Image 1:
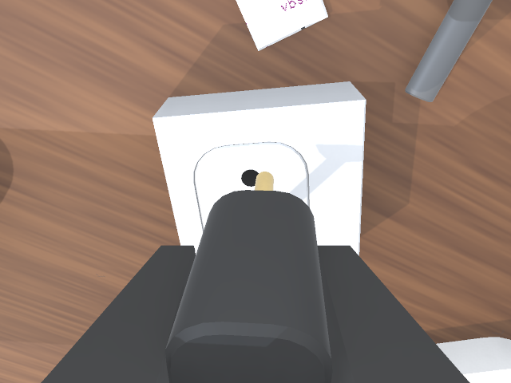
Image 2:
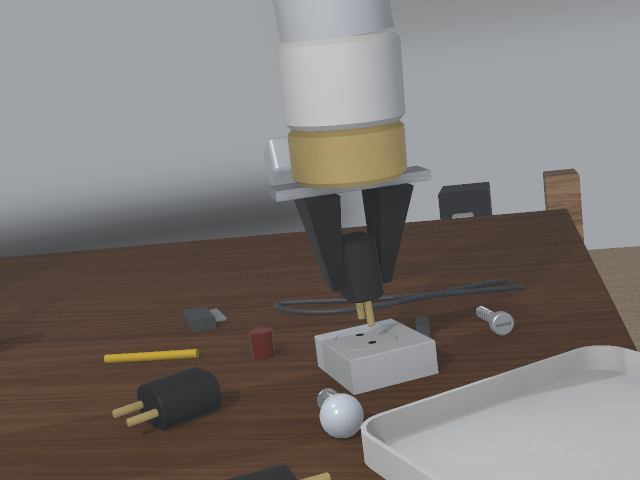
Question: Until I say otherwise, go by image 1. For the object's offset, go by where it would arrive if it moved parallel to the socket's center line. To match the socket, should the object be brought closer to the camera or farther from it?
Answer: Farther
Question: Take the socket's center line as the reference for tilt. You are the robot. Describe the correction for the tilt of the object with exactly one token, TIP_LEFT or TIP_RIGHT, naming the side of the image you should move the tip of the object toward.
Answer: TIP_LEFT
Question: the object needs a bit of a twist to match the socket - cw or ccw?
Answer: ccw
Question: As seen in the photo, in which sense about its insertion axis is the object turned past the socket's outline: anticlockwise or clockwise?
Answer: clockwise
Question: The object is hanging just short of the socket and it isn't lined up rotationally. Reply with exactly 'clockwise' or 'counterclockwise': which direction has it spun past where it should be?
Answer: clockwise
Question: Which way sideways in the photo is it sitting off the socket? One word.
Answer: right
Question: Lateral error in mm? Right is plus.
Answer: 2.9 mm
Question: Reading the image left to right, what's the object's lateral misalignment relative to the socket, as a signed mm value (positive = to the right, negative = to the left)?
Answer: +2.9 mm
